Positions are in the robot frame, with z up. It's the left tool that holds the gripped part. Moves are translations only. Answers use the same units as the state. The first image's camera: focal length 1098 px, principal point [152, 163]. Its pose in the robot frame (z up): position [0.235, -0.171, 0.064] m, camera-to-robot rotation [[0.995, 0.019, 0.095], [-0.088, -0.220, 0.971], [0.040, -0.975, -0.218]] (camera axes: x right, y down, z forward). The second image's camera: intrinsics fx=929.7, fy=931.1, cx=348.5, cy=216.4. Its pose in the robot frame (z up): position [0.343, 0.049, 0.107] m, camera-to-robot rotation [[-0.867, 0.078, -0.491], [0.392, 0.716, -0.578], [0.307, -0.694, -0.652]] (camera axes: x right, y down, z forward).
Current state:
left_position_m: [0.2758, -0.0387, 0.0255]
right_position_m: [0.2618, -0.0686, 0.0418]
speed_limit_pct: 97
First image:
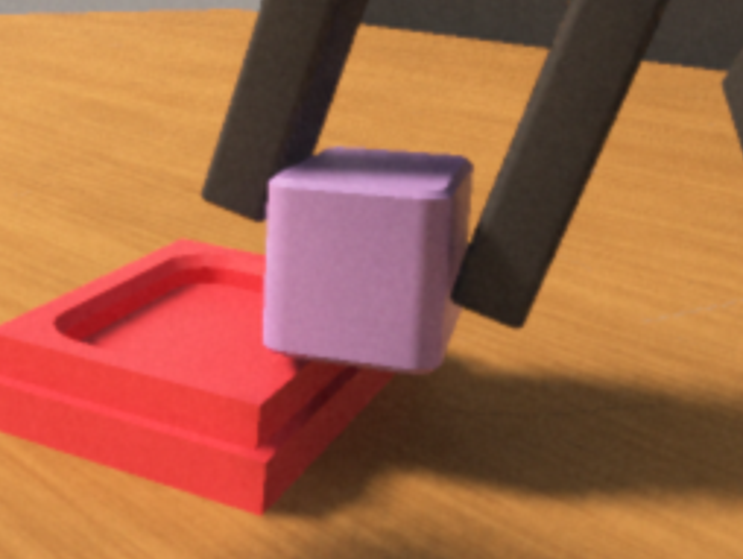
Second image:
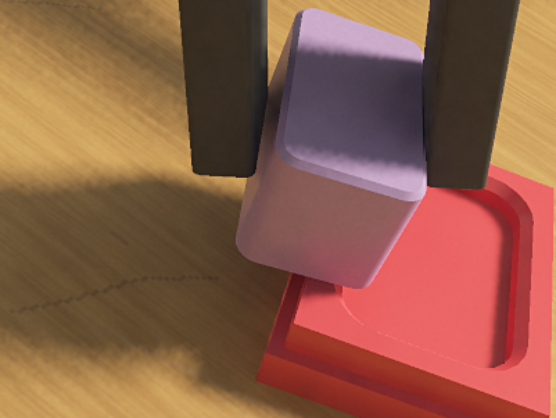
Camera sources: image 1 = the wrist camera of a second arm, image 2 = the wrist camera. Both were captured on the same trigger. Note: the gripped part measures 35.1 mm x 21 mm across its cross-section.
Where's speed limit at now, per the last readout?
97%
